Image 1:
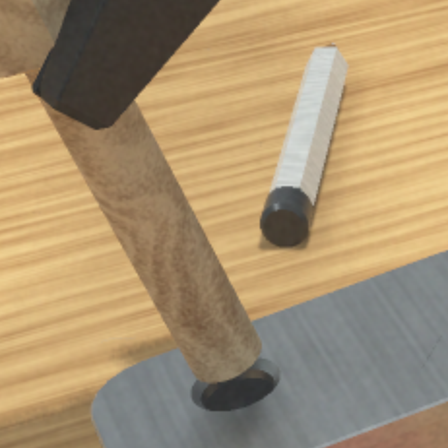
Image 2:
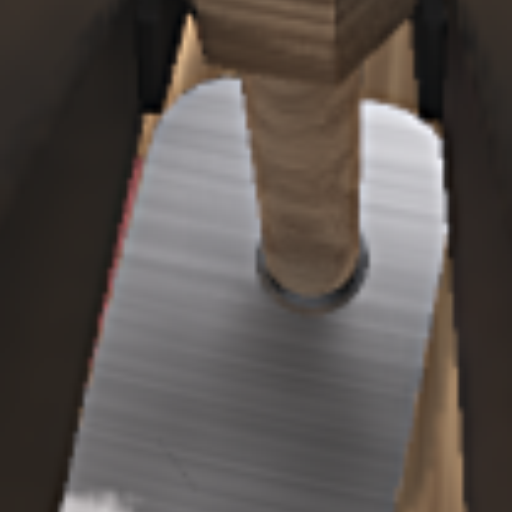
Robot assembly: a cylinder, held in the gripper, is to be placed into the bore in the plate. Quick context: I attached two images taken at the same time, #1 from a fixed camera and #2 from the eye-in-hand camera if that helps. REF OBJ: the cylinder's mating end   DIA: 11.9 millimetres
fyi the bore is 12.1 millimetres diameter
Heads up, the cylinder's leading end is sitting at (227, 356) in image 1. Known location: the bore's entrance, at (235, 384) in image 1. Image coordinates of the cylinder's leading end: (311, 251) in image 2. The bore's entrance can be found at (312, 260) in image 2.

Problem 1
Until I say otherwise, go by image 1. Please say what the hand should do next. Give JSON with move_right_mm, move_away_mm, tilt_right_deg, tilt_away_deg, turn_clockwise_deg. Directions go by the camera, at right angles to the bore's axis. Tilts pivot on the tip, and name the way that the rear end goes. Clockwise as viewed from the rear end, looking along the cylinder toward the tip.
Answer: {"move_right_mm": 0.0, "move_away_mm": 0.0, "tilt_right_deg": 9, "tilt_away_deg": 3, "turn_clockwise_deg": 0}

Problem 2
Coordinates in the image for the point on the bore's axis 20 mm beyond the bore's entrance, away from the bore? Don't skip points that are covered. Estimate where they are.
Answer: (201, 277)

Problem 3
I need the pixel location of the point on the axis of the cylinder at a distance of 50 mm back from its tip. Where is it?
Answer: (85, 96)

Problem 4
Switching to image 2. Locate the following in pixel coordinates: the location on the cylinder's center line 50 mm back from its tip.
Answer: (300, 49)

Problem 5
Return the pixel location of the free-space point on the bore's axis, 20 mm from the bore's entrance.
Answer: (309, 224)

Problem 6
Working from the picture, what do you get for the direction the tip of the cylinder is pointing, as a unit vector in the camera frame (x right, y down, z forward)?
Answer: [0.06, 0.57, 0.82]

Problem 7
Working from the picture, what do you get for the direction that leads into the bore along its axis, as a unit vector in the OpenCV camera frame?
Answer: [0.05, 0.42, 0.90]

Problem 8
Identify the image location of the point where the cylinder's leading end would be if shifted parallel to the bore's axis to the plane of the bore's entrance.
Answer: (312, 260)

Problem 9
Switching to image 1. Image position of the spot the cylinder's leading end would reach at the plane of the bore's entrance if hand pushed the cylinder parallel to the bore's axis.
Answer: (235, 383)
